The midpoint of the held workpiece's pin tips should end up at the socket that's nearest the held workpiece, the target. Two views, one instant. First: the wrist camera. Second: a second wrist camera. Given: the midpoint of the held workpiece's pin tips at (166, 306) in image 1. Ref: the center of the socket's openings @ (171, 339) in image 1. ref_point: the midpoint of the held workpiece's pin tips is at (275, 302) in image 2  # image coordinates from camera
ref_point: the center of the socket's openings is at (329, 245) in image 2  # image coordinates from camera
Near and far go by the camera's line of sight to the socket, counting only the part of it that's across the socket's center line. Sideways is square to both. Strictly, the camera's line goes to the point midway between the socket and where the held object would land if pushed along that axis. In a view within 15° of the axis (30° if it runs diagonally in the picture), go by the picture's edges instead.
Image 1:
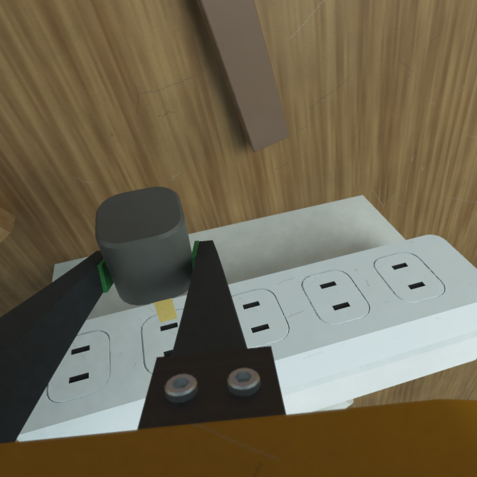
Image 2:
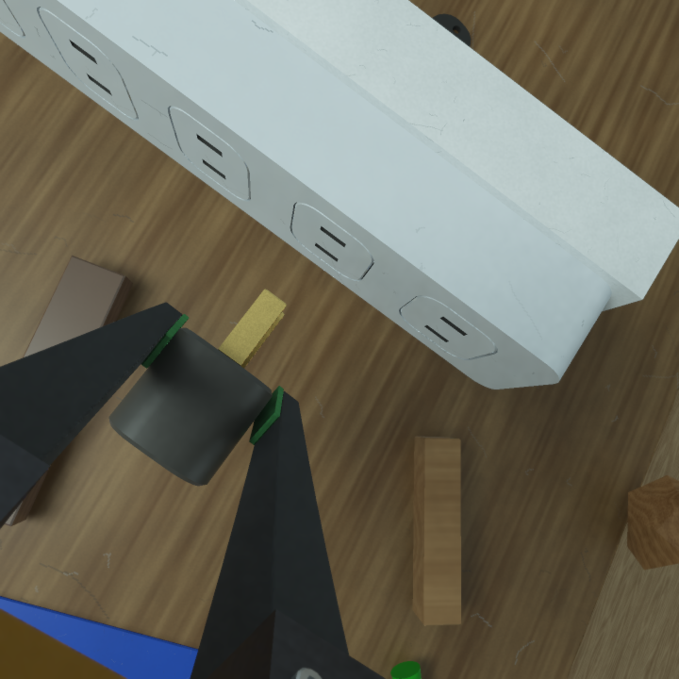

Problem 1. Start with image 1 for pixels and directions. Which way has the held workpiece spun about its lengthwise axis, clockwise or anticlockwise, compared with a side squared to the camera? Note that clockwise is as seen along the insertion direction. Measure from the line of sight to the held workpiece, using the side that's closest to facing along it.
Clockwise
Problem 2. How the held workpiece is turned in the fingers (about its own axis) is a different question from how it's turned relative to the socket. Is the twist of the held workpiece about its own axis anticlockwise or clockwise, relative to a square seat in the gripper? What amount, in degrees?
Anticlockwise, 11 degrees
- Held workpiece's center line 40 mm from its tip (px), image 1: (141, 222)
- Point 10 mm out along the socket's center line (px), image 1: (166, 324)
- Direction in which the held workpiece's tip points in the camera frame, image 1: [0.07, 0.76, 0.65]
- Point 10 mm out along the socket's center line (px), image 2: (306, 275)
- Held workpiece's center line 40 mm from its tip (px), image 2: (171, 437)
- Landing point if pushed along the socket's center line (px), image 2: (322, 240)
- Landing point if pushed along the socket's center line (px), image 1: (176, 337)
